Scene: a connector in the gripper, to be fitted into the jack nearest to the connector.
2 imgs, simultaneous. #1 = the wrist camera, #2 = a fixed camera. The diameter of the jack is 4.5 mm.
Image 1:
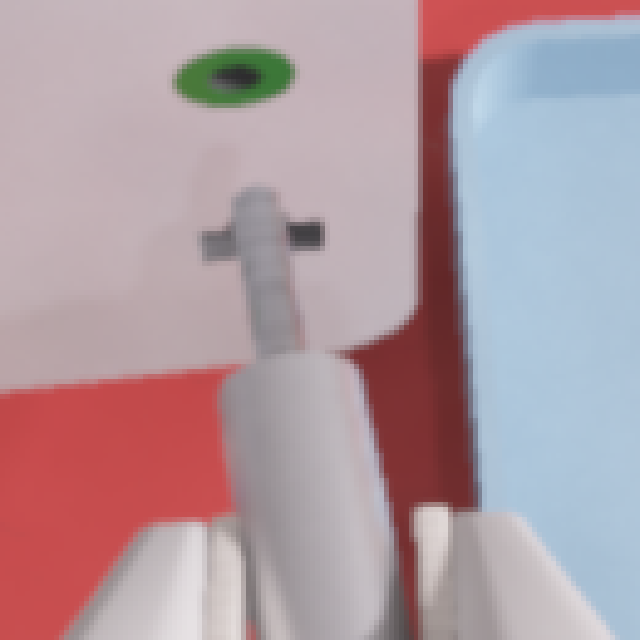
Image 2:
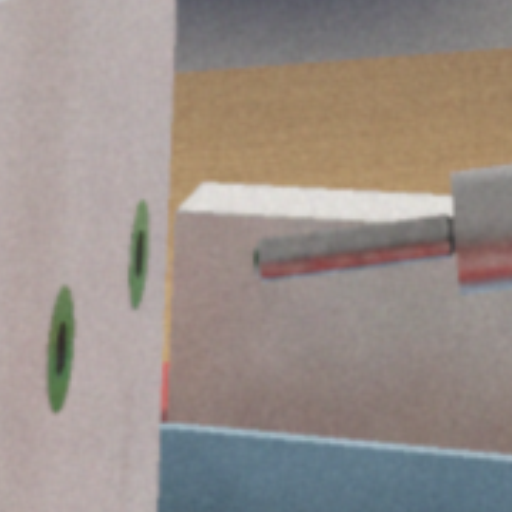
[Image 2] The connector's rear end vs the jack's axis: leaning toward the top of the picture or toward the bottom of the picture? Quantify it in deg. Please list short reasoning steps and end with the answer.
Tip at (254,261)
20 mm back along its center line: (478,231)
If it were straight, that would be at (477,273)
The difference has a component of 42.3 px toward the top of the picture
At about 11.54 px/mm, that's 42.3 / 11.54 = 3.7 mm
Its rear end leans asin(3.7 / 20) = 11° that way, so its tip points toward the bottom of the picture
So: 11° up
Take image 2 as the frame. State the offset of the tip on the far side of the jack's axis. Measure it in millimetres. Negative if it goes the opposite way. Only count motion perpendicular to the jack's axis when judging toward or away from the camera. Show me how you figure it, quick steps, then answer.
Image 2: tip at (254,261), jack at (139,254)
Image 1: tip at (254,195), jack at (235,78)
Let g be the gap along the axis, d the offset away from image 2's camera, and s the offset downward in image 2
s ≈ 0.0 mm
In image 2 it looks 10.6 mm out along the axis: 0.98 g + 0.17 d = 10.6
In image 1 it looks 0.6 mm across the axis (right is positive): 0.98 d - 0.2 s = 0.6
Solving: g = 10.7 mm, d = 0.6 mm
So: 0.6
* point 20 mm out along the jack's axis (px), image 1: (258,304)
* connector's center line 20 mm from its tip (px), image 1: (292,413)
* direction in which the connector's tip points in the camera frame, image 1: [-0.19, -0.79, 0.58]
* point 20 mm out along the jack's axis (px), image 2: (357,266)
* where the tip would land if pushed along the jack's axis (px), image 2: (140,255)
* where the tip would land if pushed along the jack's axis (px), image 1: (242,78)
